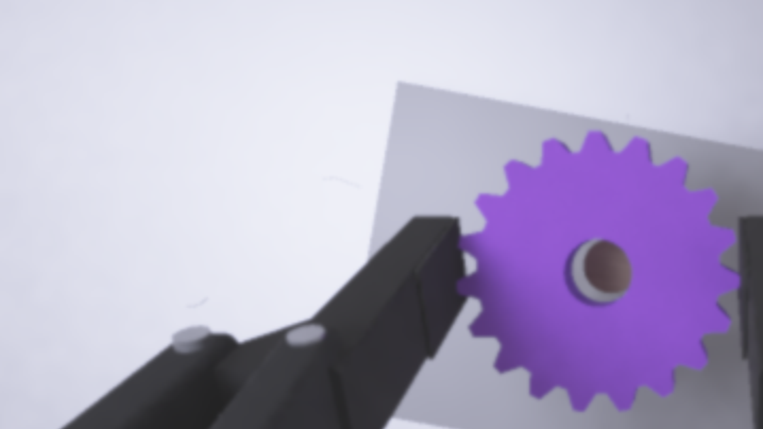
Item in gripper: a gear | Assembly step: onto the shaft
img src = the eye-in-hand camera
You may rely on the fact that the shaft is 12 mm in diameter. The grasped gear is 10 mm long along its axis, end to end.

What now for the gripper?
It's lined up and straight, so slide it straight on.
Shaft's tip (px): x=610, y=265
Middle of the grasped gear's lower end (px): x=604, y=269
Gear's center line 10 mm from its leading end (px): x=598, y=272
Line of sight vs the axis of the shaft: 7°
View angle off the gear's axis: 8°
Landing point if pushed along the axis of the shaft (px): x=612, y=265
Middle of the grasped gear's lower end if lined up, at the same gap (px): x=603, y=270
